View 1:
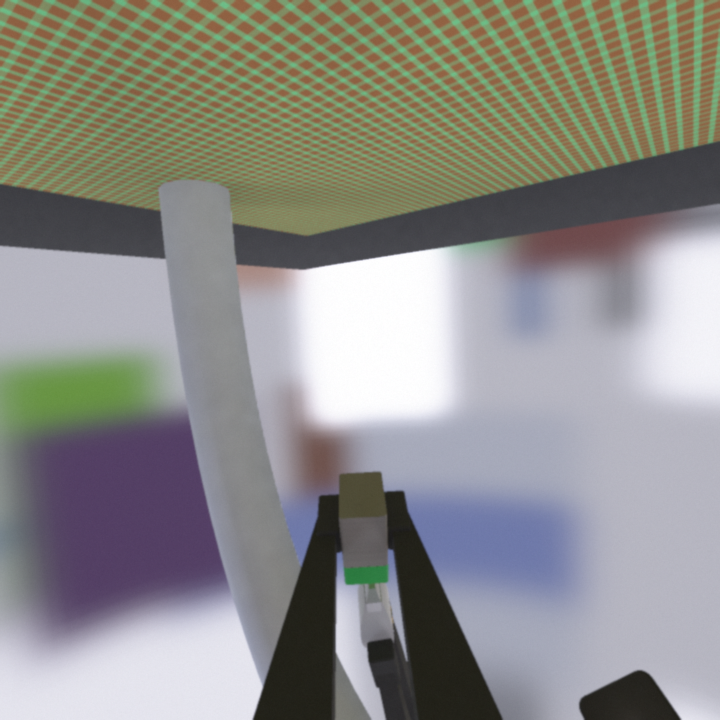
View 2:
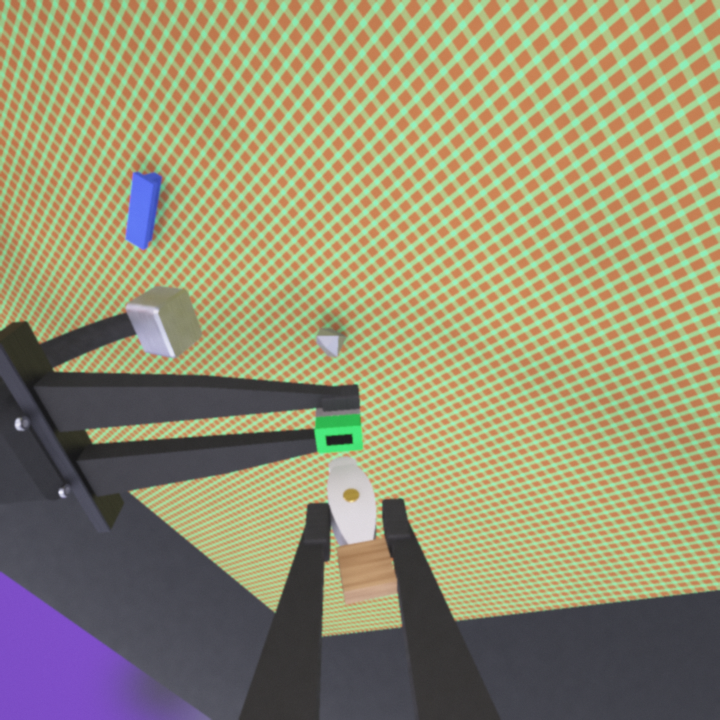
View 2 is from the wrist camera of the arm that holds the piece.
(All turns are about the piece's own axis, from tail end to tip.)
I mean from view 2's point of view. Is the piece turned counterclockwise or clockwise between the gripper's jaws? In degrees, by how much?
0 degrees
